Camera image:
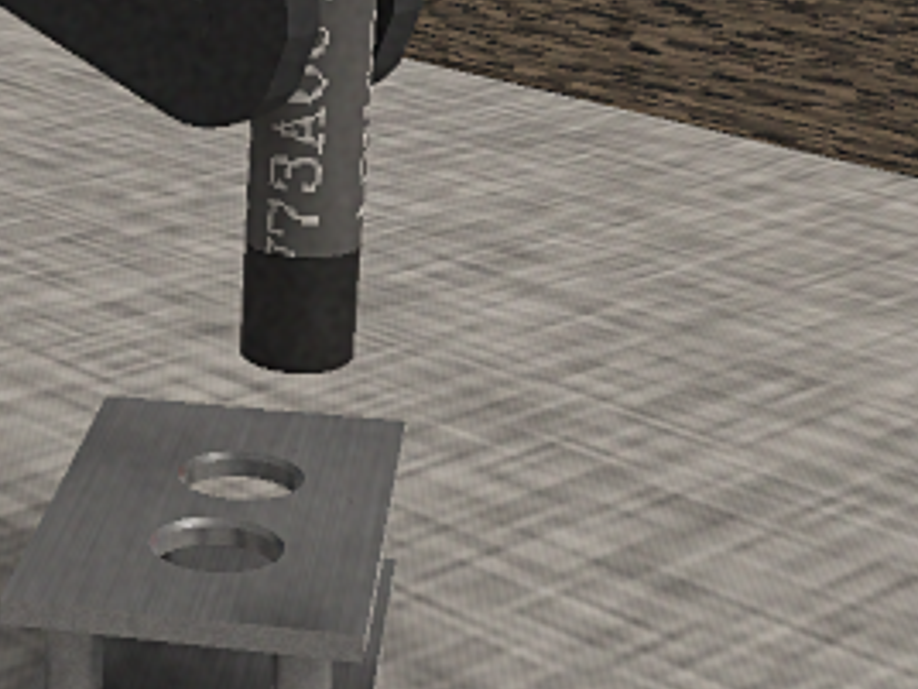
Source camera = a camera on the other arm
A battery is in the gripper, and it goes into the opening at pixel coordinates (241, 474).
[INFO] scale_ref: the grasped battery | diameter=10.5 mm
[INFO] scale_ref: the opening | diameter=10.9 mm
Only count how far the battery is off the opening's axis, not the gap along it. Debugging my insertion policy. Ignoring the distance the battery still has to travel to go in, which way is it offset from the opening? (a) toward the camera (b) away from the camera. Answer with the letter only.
a
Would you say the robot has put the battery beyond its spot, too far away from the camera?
No
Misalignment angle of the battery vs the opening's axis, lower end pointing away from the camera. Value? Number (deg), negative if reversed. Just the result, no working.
0
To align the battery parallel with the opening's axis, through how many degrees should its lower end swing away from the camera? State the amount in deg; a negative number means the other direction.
0
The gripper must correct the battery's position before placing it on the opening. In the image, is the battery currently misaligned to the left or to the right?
To the right
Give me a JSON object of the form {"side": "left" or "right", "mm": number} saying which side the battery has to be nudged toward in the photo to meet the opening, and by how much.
{"side": "left", "mm": 4.6}
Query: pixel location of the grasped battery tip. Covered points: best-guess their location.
[296, 356]
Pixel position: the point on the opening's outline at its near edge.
[239, 496]
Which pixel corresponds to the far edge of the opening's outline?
[242, 453]
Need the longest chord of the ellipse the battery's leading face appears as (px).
110 px
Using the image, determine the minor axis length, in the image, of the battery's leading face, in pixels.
36 px
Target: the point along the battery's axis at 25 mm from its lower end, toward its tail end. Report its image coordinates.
[311, 91]
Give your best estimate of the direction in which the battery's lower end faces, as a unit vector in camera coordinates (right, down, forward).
[-0.01, 0.94, 0.34]
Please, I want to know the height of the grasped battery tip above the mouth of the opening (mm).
13.7 mm
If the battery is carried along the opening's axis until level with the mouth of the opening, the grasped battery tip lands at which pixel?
[288, 494]
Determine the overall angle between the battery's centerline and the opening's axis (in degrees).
0°
